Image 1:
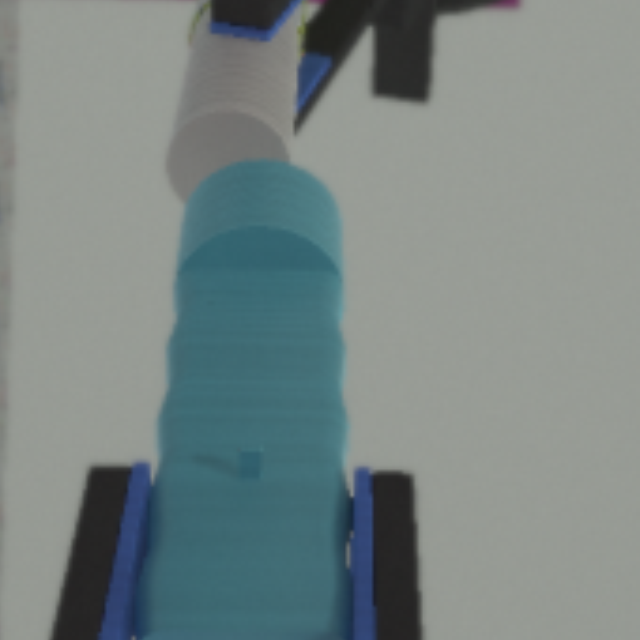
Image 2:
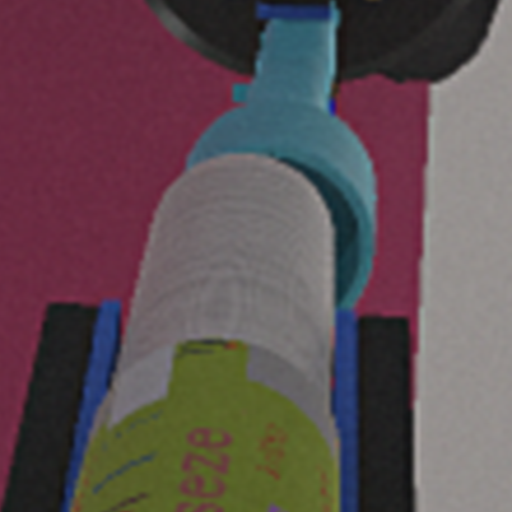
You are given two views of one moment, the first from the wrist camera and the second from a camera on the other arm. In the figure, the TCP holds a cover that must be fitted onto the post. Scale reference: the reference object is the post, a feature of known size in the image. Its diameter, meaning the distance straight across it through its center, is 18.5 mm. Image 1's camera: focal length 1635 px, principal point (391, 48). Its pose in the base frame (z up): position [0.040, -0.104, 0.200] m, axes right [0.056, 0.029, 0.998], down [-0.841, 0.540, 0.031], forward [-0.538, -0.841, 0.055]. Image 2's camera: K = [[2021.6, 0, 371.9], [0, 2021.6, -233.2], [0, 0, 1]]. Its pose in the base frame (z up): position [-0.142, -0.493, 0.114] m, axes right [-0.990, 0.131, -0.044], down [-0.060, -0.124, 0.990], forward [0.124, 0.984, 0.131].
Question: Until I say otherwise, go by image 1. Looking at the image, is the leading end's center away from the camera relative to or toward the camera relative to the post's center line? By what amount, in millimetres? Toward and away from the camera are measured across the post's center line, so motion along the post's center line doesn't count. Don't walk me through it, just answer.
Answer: Away, 2 mm
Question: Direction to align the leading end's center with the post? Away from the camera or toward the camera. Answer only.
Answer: Toward
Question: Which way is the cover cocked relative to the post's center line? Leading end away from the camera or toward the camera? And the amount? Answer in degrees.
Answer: Toward, 1°
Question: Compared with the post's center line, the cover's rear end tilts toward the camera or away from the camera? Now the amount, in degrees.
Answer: Away, 1°
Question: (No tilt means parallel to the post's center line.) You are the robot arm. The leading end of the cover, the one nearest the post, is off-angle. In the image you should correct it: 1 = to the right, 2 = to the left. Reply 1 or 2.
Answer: 1
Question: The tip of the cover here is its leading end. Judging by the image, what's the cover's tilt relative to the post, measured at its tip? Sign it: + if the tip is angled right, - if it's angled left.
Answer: -2°
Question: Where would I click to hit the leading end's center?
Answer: (262, 227)
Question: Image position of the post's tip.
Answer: (228, 166)
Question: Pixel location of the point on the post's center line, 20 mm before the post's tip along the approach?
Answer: (218, 236)
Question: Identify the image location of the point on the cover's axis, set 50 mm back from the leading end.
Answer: (251, 461)
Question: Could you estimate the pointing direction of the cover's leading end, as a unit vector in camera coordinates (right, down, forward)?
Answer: [-0.05, -0.44, 0.90]
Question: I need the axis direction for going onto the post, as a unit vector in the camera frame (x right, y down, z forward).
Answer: [-0.02, -0.41, 0.91]
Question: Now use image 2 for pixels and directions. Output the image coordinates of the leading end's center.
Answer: (269, 246)
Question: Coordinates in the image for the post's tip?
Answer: (242, 240)
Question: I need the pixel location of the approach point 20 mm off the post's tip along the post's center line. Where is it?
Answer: (250, 173)
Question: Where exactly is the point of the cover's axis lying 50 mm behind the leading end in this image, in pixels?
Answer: (292, 113)
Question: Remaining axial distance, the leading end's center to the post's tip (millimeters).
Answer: 13 mm
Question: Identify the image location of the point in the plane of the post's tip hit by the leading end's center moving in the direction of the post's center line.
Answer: (265, 294)
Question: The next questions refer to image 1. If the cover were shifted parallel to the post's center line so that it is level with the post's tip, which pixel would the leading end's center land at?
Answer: (266, 183)
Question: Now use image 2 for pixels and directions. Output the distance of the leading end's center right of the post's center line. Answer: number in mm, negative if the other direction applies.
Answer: 3
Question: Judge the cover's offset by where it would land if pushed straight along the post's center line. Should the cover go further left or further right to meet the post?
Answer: left
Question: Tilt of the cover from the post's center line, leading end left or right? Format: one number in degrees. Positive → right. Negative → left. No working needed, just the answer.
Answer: -2
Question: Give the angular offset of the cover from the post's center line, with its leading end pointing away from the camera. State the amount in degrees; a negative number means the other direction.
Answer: -1
